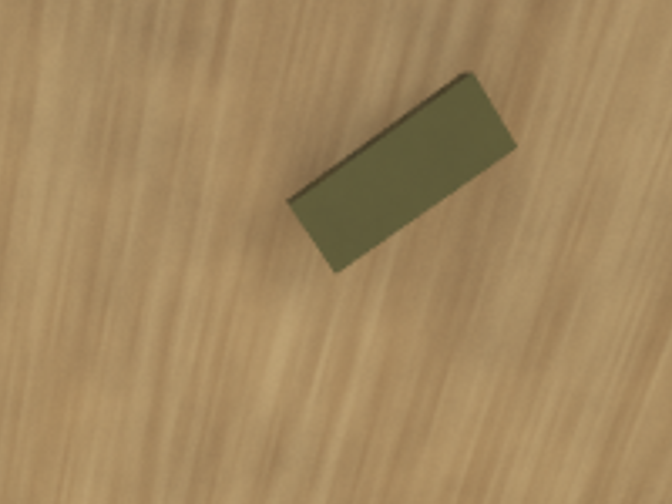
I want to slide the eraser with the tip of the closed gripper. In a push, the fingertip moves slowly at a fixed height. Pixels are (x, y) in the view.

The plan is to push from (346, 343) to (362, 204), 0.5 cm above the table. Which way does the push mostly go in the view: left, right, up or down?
up

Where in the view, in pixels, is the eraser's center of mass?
(398, 174)

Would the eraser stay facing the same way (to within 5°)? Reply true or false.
false
